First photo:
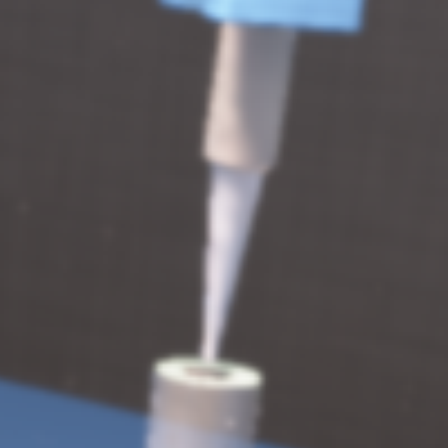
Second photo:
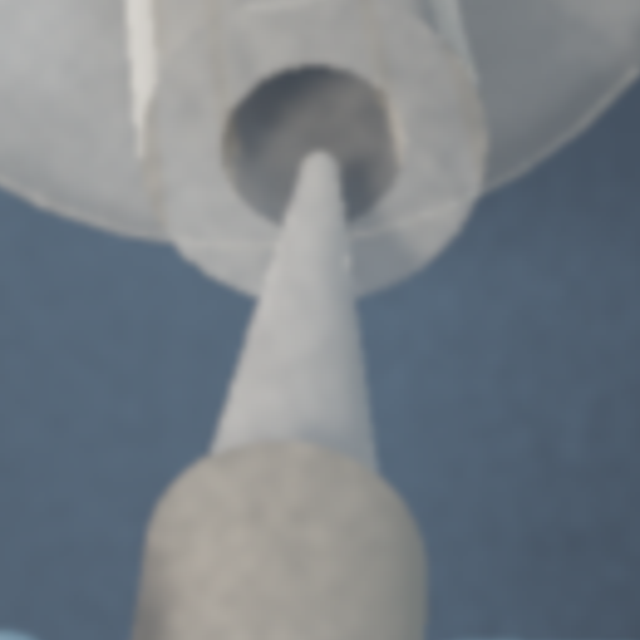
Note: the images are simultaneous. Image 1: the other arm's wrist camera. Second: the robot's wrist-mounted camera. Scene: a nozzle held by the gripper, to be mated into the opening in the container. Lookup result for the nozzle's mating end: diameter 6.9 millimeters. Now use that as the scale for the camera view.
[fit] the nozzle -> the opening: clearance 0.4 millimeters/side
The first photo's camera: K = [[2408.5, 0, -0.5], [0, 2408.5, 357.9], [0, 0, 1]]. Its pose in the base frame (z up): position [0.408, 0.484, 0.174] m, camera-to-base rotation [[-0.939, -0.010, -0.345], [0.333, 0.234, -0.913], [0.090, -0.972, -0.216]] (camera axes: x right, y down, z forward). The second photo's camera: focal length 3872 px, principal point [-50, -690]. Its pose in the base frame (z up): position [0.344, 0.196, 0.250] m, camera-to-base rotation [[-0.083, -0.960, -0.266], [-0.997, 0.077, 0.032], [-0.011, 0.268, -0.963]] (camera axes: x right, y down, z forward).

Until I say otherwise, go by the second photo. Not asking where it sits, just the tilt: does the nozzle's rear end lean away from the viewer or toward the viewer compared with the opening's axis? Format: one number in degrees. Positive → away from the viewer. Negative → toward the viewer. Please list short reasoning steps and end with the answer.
Leading end at [319, 168]
30 mm back along its center line: [283, 582]
If it were straight, that would be at [391, 593]
The difference has a component of 22.6 px toward the viewer
At about 25.76 px/mm, that's 22.6 / 25.76 = 0.9 mm
Its rear end leans asin(0.9 / 30) = 2° that way, so its leading end points away from the viewer
=> -2
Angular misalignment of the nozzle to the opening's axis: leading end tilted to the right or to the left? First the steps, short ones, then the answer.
Leading end at [319, 168]
30 mm back along its center line: [283, 582]
If it were straight, that would be at [391, 593]
The difference has a component of 104.5 px to the left
At about 29.45 px/mm, that's 104.5 / 29.45 = 3.5 mm
Its rear end leans asin(3.5 / 30) = 7° that way, so its leading end points to the right
=> Right
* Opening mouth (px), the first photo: [208, 373]
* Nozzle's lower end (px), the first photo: [209, 360]
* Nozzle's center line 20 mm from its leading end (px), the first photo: [230, 221]
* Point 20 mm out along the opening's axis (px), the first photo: [224, 231]
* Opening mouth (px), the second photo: [312, 147]
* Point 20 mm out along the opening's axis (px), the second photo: [355, 405]
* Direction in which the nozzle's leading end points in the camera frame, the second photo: [0.13, -0.26, 0.96]
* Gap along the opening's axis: 1.8 mm
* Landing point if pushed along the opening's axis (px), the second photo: [316, 147]
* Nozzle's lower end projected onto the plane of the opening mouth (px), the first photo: [207, 372]
